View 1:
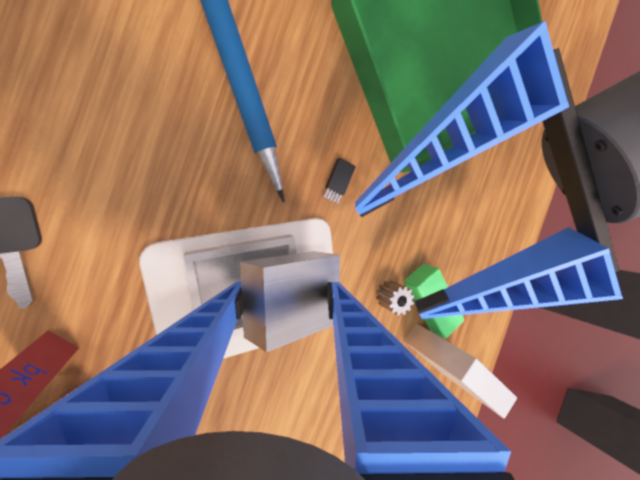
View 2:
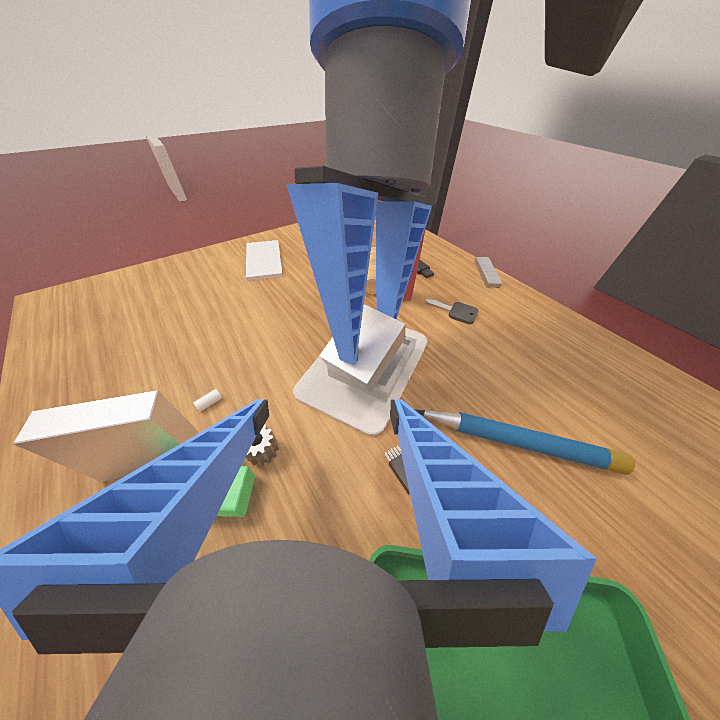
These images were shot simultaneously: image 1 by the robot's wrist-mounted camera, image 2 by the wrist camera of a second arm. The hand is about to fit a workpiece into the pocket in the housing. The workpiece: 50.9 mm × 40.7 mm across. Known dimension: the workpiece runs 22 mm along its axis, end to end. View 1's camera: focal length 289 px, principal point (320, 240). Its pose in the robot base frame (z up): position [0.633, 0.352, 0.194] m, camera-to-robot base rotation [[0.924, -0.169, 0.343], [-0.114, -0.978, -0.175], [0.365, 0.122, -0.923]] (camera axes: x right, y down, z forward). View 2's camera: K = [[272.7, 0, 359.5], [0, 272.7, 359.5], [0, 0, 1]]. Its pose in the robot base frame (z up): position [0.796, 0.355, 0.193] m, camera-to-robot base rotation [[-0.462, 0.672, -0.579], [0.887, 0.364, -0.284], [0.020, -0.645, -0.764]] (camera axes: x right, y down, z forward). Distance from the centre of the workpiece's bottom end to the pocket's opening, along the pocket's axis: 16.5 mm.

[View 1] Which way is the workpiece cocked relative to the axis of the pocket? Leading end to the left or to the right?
left
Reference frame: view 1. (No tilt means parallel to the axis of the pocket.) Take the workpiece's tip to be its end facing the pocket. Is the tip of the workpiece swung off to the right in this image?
No.
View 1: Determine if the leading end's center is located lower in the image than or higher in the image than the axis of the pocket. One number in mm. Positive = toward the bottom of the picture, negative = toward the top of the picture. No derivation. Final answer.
-2.1
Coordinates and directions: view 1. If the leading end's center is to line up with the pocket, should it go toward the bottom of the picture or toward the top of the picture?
down
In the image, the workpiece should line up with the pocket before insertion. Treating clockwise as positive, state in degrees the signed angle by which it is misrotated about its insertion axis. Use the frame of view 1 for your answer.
+7°
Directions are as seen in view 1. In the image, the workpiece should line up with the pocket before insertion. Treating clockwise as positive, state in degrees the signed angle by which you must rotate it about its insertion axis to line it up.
-7°
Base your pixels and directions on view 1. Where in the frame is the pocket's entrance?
(249, 289)
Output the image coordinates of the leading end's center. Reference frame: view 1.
(281, 290)
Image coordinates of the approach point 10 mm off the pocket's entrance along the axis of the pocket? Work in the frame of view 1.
(252, 293)
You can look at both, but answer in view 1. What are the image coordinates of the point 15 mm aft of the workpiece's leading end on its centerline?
(298, 295)
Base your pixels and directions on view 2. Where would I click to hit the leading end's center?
(366, 352)
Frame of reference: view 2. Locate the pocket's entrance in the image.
(374, 352)
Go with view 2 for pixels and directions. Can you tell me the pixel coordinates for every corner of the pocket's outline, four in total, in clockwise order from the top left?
(364, 324), (410, 341), (385, 386), (334, 364)
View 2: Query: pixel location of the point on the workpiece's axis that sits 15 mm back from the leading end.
(363, 344)
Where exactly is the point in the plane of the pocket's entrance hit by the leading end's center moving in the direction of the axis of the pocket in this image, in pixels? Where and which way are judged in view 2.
(365, 365)
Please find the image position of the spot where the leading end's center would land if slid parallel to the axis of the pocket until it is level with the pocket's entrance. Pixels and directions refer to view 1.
(275, 283)
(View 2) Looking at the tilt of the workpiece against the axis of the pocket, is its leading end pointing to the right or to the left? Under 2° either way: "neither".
right
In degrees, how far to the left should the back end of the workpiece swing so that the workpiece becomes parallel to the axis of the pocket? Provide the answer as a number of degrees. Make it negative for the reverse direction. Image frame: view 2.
-9
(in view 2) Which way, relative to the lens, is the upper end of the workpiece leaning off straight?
Toward the lens
